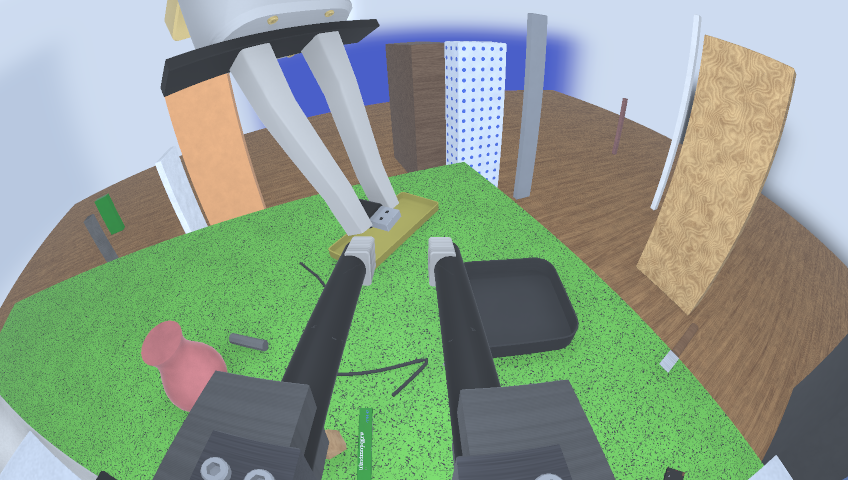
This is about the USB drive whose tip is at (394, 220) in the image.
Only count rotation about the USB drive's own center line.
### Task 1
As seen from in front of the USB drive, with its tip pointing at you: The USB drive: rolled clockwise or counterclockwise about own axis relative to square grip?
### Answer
Counterclockwise

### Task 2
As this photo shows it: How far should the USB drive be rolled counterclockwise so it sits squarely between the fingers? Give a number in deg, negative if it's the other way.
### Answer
-11
